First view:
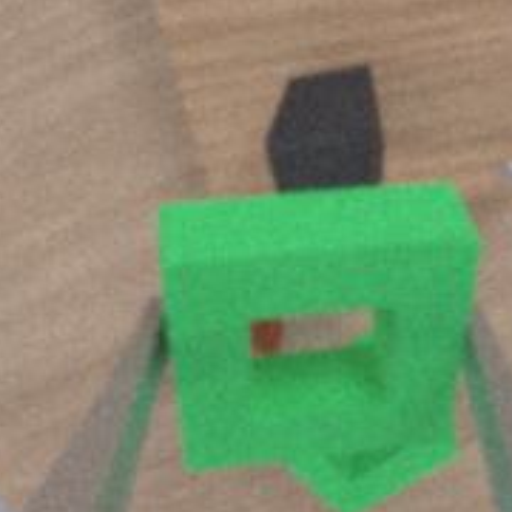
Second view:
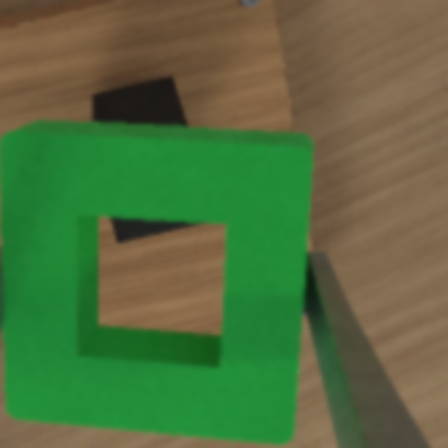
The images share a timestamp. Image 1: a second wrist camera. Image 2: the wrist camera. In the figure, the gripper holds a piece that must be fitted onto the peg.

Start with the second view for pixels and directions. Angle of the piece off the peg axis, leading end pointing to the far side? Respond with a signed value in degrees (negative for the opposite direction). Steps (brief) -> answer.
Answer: Leading end at (165, 266)
10 mm back along its center line: (153, 284)
If it were straight, that would be at (170, 296)
The difference has a component of 13.3 px to the near side
At about 5.9 px/mm, that's 13.3 / 5.9 = 2.3 mm
Its back end leans asin(2.3 / 10) = 13° that way, so its leading end points to the far side
Final answer: 13

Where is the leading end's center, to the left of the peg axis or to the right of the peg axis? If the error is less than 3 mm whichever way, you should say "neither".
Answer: neither

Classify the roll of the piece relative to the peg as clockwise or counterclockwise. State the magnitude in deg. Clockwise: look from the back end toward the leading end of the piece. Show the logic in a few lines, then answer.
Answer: Across its leading end, its midline runs from (30, 256) to (305, 275)
Matched to the peg, that would run from (34, 286) to (303, 244)
So it's rolled about 13° clockwise
Final answer: clockwise, 13°

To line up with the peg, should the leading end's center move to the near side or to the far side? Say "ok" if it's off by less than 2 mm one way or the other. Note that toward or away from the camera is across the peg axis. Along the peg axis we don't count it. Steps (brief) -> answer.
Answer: The second view: leading end at (165, 266), peg at (153, 194)
The first view: leading end at (308, 303), peg at (322, 186)
Let g be the gap along the axis, d the offset away from the second view's camera, and s the offset to the right in the second view
s ≈ -0.2 mm
In the second view it looks 11.5 mm out along the axis: 0.39 g + 0.92 d = 11.5
In the first view it looks 18.9 mm out along the axis: 0.41 g - 0.86 d + 0.3 s = 18.9
Solving: g = 38.4 mm, d = -3.8 mm
Final answer: far side

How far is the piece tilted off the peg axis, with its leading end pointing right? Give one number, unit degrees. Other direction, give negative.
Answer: 12

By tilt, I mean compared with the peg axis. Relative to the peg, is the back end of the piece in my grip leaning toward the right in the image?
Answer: No

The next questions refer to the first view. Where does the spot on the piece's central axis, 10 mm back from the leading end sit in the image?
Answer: (318, 347)

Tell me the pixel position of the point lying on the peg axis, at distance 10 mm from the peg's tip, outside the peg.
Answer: (318, 208)

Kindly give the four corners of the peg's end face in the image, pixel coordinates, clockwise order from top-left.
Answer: (275, 156), (353, 142), (368, 215), (293, 227)

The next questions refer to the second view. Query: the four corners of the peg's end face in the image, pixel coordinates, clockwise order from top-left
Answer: (106, 167), (184, 149), (199, 220), (124, 237)

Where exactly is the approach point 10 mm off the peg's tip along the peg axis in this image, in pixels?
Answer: (157, 215)

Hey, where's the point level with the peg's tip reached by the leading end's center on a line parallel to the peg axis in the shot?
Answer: (149, 176)

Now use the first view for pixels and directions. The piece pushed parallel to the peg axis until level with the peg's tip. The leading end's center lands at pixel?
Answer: (326, 203)

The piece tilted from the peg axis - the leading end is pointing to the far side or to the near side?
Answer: near side
